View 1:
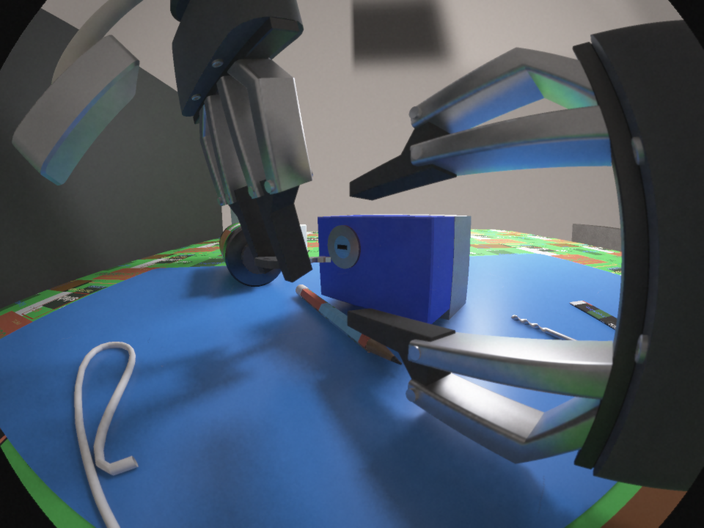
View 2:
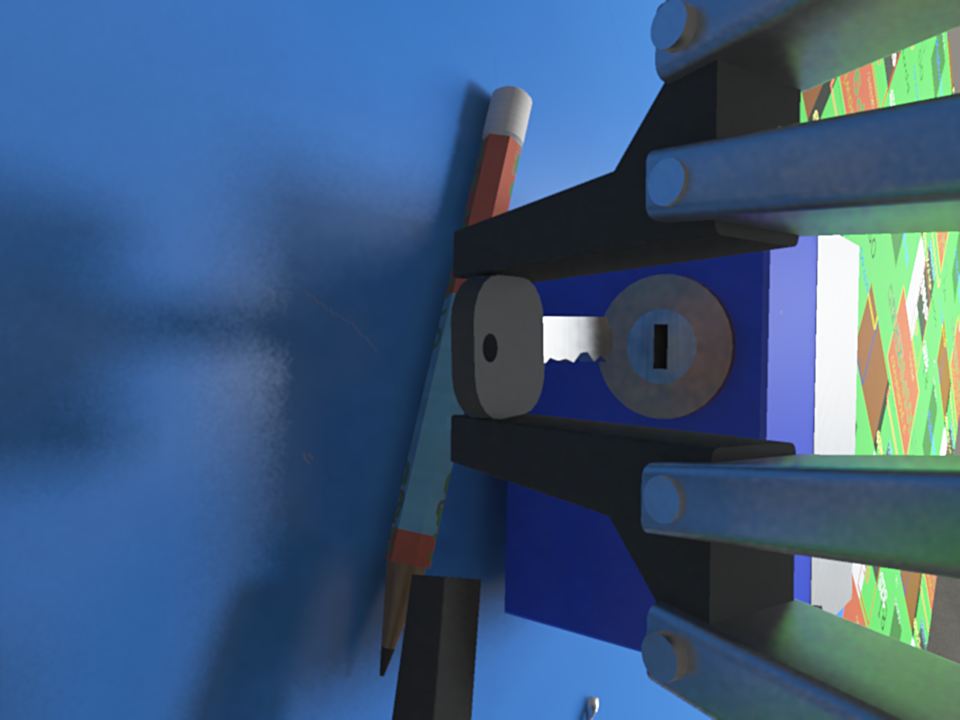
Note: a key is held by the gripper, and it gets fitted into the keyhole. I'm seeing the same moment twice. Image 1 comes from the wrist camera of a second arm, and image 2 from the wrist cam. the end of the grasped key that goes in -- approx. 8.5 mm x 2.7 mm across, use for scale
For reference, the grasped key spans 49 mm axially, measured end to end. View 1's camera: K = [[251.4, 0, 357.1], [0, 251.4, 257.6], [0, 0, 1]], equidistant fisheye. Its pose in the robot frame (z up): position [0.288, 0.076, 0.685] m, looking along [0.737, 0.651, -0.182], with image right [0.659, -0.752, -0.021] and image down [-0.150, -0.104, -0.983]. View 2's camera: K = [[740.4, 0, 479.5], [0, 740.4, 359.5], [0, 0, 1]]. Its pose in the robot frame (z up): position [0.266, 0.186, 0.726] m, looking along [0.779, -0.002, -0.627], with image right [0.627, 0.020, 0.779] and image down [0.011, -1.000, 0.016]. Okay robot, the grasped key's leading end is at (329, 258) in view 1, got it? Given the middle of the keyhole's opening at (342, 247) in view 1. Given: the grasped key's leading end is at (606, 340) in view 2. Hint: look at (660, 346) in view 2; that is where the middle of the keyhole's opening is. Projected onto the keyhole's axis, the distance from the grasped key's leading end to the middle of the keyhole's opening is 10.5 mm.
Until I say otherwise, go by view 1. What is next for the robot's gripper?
Swing the key's back end 6° down in the image and 5° away from the camera, pivoting on its tip. Shift the key 5.8 mm up in the image and 2.2 mm toward the camera. Then guide it straight in.
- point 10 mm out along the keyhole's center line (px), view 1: (330, 249)
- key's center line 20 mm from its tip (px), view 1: (304, 260)
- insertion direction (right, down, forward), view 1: [0.66, -0.15, 0.74]
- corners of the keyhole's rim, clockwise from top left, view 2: (654, 324), (668, 323), (667, 369), (653, 368)
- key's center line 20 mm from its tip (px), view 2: (559, 342)
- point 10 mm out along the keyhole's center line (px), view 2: (636, 345)
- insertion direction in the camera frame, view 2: [0.63, 0.01, 0.78]
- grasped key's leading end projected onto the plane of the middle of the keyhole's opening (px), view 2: (632, 341)
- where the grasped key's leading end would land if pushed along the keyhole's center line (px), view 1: (341, 256)
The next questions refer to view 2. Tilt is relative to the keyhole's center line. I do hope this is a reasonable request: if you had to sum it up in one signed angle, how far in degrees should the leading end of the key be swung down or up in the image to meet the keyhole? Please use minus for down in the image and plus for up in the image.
-3°
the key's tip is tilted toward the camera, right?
no
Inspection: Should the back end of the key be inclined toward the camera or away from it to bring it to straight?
The back end should be inclined 7° away from the camera.
